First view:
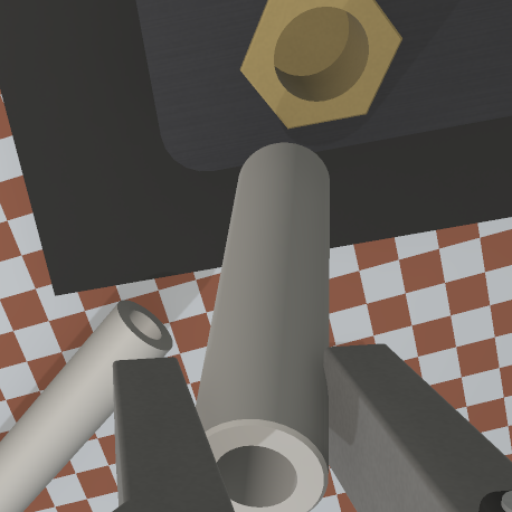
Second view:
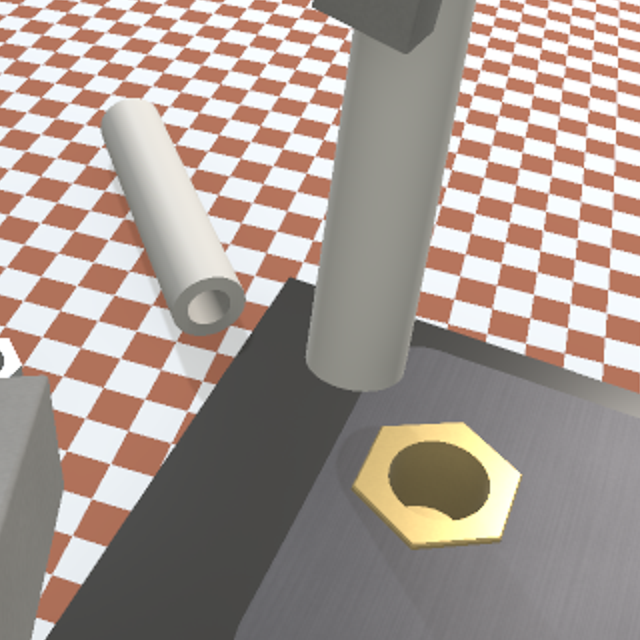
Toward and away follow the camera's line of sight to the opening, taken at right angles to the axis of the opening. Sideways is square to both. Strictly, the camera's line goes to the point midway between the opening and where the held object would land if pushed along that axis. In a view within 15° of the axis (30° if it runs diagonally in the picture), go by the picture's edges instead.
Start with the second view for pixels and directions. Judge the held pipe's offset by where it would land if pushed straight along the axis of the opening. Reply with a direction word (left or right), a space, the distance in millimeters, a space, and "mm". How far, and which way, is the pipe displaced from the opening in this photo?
left 19.4 mm

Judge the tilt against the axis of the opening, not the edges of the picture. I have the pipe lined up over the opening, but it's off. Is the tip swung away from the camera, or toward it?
Toward the camera.

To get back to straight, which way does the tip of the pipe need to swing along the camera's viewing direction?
Away from the camera

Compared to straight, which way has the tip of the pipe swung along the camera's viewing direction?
Toward the camera

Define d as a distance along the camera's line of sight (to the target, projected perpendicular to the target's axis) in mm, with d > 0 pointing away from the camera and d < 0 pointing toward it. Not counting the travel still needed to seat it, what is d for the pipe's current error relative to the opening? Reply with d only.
14.2

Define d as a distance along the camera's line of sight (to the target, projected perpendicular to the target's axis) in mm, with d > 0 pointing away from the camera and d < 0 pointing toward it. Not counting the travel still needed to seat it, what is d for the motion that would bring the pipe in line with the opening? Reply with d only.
-14.2
